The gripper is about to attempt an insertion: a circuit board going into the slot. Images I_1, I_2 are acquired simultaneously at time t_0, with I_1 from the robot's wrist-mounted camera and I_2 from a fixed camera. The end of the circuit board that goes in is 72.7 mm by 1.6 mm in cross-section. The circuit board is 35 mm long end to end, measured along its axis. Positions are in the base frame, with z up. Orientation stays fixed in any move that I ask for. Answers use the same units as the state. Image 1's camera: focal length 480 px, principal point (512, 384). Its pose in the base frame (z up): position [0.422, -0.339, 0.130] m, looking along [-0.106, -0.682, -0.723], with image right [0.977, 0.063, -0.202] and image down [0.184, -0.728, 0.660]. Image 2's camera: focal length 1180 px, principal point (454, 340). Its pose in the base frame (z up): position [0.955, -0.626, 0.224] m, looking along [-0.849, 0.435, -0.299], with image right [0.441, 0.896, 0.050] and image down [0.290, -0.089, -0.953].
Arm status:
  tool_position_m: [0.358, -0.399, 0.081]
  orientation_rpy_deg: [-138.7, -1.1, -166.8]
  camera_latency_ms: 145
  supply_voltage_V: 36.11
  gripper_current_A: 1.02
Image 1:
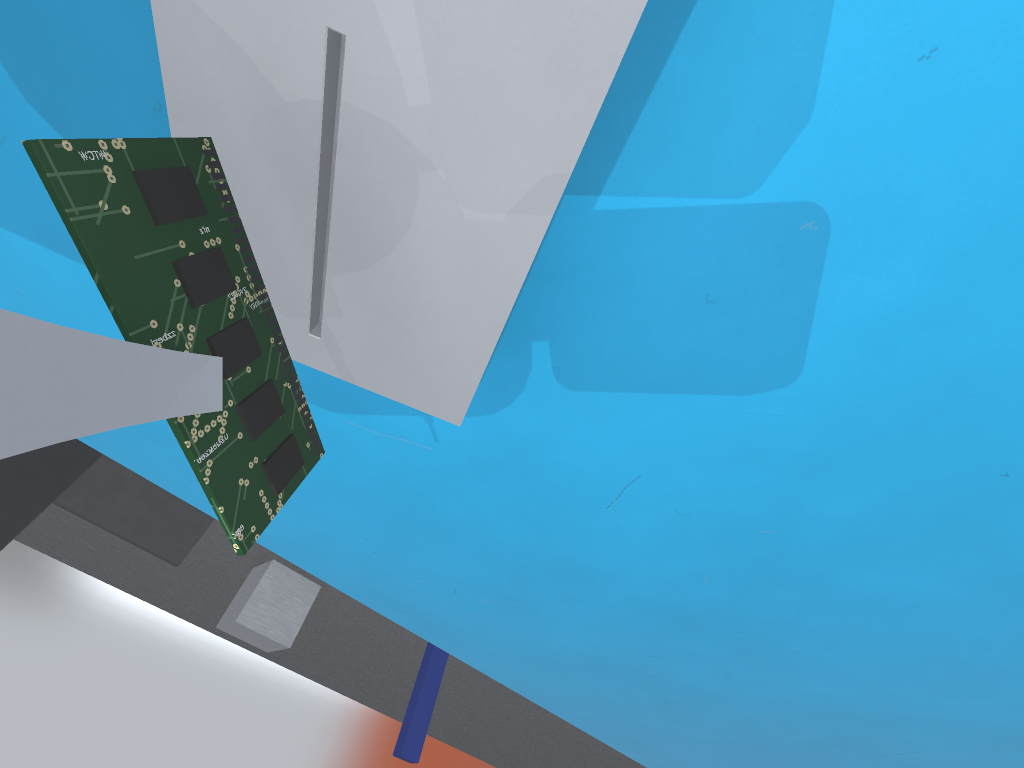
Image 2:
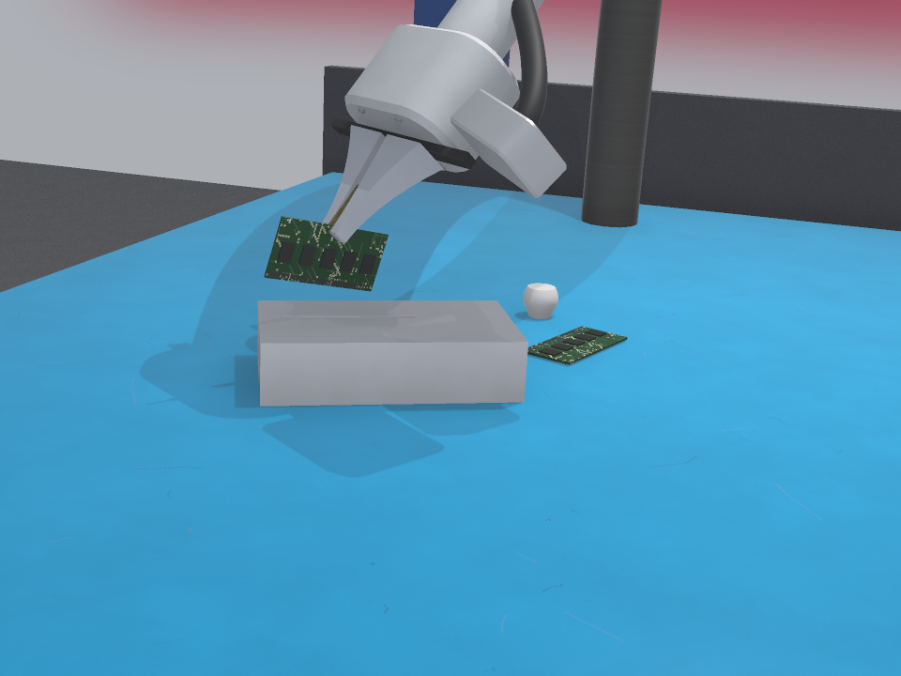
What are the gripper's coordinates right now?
[0.358, -0.399, 0.081]
